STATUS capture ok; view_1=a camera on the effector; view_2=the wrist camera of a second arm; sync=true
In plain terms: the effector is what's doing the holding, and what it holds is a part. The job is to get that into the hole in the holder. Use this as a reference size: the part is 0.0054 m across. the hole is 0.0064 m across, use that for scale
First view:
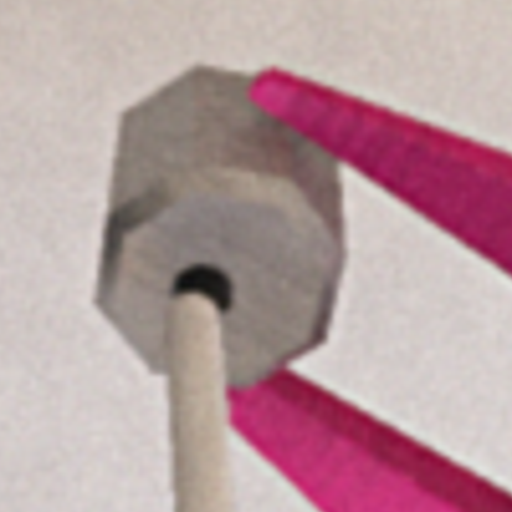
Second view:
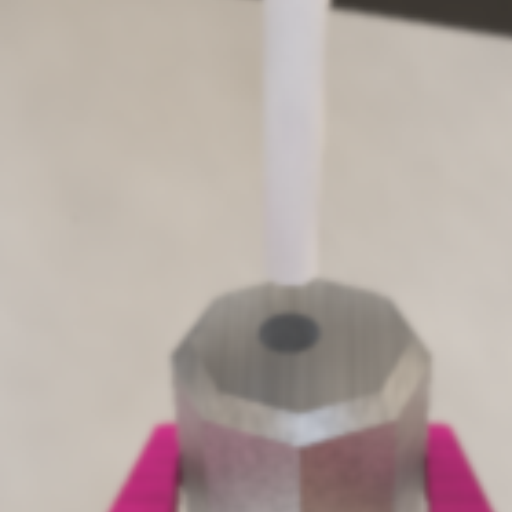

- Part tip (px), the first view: (190, 318)
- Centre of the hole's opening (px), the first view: (202, 292)
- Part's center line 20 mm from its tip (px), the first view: (199, 426)
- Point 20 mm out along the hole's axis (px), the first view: (197, 395)
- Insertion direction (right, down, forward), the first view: [-0.01, -0.62, 0.78]
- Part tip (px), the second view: (290, 268)
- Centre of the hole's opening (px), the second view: (289, 332)
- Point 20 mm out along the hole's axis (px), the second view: (284, 161)
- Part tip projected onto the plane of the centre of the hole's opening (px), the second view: (292, 324)
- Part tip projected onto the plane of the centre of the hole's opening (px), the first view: (192, 284)
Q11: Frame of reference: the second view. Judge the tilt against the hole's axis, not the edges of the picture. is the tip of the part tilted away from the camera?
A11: yes
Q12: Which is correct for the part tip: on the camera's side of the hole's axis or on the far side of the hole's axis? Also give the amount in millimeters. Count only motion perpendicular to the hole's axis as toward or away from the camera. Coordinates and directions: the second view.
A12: 1.3 mm to the far side
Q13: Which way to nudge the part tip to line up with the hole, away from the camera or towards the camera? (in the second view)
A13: Towards
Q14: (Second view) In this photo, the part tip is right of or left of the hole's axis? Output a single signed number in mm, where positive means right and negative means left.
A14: +0.3
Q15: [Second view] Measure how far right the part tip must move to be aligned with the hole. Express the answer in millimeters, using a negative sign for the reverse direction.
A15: -0.3
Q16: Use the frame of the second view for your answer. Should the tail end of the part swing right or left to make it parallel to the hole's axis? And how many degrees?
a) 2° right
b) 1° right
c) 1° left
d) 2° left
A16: d
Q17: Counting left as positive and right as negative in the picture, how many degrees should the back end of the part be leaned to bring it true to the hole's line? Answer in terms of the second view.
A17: 2°
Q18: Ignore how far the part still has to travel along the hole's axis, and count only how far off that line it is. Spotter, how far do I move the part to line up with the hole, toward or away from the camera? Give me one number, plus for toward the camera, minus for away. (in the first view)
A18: -0.9 mm
